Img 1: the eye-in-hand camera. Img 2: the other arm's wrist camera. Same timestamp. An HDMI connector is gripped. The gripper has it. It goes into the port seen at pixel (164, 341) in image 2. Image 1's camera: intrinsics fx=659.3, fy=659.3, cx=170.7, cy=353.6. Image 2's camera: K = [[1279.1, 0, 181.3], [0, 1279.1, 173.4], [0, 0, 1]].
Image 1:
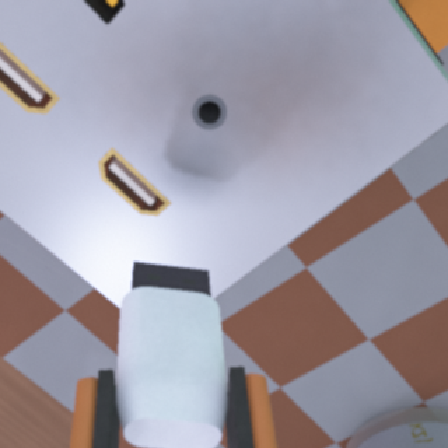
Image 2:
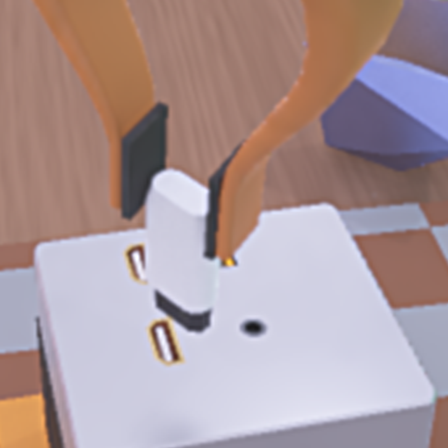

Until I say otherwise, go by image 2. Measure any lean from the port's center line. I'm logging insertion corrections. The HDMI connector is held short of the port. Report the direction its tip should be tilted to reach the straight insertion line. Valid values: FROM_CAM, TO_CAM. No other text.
TO_CAM
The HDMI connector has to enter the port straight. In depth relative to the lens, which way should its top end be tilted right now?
Away from the lens
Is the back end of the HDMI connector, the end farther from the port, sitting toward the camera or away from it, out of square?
Toward the camera
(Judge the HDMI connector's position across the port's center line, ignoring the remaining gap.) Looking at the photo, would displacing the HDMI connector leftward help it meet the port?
Yes
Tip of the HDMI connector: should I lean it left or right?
Right.
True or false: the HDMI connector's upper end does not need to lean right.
true
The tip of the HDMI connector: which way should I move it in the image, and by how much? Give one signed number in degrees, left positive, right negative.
-2°
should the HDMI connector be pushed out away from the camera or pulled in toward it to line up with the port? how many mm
pushed out away from the camera, 11.8 mm
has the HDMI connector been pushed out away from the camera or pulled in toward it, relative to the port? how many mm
pulled in toward the camera, 11.8 mm
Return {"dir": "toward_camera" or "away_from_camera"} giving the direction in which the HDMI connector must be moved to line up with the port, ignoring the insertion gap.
{"dir": "away_from_camera"}
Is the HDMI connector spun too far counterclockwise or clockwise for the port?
Counterclockwise
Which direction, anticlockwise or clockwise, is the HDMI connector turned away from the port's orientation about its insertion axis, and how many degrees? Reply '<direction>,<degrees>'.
anticlockwise,35
